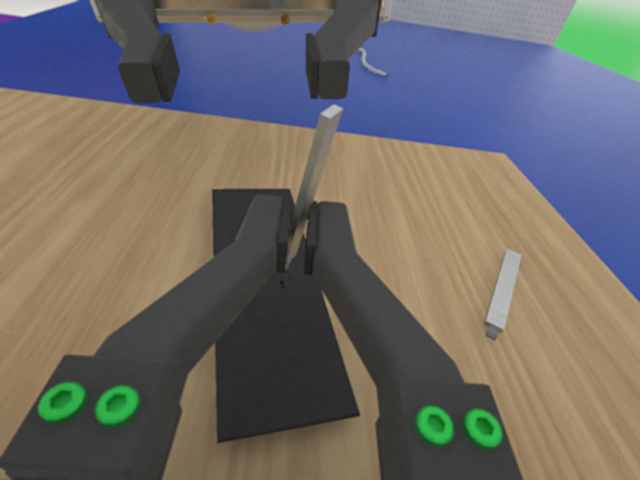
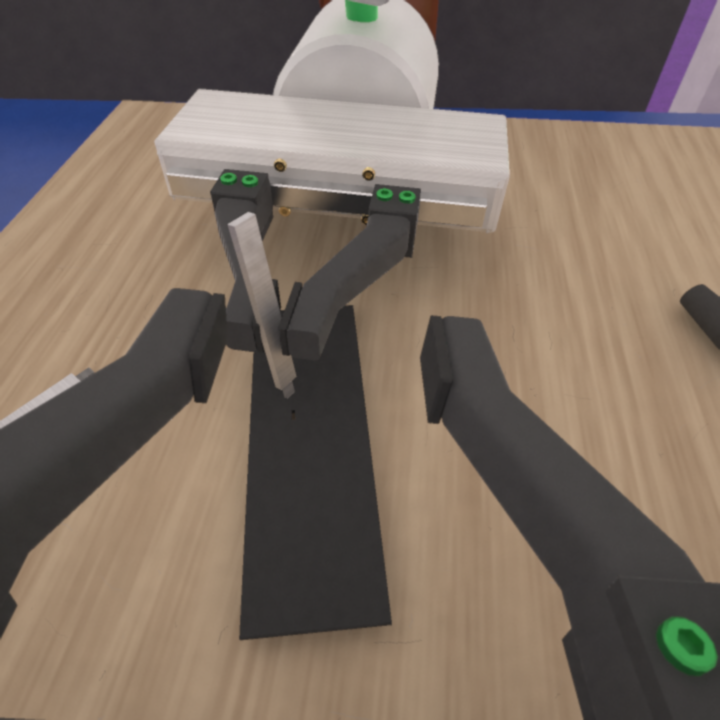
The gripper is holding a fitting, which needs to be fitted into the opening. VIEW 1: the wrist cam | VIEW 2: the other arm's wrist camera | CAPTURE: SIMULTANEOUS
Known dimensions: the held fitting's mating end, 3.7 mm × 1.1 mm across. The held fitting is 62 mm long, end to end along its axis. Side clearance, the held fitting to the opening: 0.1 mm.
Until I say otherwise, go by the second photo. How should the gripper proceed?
Swing the fitting's top 3 degrees right and 9 degrees toward the camera, pivoting on its leading end. Twist it 42 degrees counterclockwise, as seen from its top. Move the fitting 1.3 mm toward the camera. Then guide it straight in.

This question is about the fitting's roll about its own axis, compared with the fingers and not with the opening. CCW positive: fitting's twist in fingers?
-28°
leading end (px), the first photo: [284, 268]
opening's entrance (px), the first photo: [282, 284]
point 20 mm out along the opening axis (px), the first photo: [286, 245]
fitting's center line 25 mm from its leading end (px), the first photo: [299, 220]
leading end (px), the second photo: [289, 394]
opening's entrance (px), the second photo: [293, 414]
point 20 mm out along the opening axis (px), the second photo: [286, 379]
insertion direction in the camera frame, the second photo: [0.02, 0.64, 0.77]
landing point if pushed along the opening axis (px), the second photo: [293, 411]
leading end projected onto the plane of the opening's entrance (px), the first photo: [282, 287]
